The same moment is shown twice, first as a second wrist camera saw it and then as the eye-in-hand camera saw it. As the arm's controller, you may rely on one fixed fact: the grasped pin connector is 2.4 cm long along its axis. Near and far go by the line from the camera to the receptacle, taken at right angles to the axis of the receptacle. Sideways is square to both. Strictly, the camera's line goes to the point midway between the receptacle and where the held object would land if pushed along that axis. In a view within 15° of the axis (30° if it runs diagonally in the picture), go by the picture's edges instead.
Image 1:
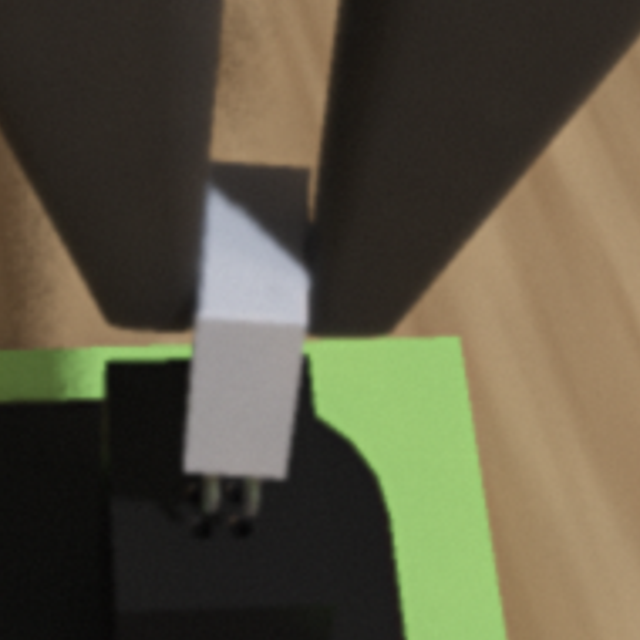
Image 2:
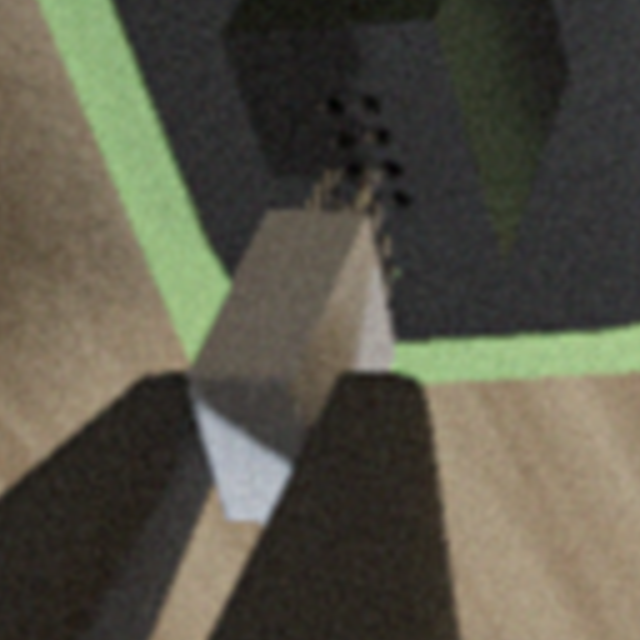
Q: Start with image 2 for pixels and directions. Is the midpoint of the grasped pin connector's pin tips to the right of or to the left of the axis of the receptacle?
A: right
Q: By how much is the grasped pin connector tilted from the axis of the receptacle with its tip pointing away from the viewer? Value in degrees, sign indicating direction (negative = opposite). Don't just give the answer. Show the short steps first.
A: If it were straight, the grasped pin connector would be seen about 38° from end-on
It's seen about 38° from end-on
Its rear end leans 38 - 38 = 0°
Answer: 0
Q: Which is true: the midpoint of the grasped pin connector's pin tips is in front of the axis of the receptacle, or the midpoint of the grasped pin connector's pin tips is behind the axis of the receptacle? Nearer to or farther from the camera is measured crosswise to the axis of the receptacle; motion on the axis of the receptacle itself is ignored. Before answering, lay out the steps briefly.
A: Image 2: tip at (361, 223), receptacle at (367, 154)
Image 1: tip at (231, 456), receptacle at (217, 477)
Let g be the gap along the axis, d the offset away from image 2's camera, and s the offset to the right in image 2
s ≈ 1.5 mm
In image 2 it looks 4.4 mm out along the axis: 0.59 g + 0.81 d - 0.01 s = 4.4
In image 1 it looks 1.5 mm out along the axis: 0.52 g - 0.77 d - 0.37 s = 1.5
Solving: g = 5.8 mm, d = 1.2 mm
Answer: behind
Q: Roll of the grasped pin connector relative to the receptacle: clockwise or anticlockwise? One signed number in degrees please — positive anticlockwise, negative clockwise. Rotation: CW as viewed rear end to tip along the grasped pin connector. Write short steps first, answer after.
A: Across its tip, its midline runs from (335, 222) to (387, 224)
Matched to the receptacle, that would run from (335, 225) to (386, 222)
So it's rolled about 7° clockwise
Answer: -7
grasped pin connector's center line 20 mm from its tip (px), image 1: (251, 276)
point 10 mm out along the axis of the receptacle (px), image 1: (225, 396)
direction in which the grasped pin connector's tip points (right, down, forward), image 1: [-0.05, 0.61, 0.79]
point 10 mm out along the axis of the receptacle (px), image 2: (328, 237)
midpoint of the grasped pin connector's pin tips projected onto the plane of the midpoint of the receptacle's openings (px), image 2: (382, 177)
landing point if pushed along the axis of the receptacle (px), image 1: (226, 501)
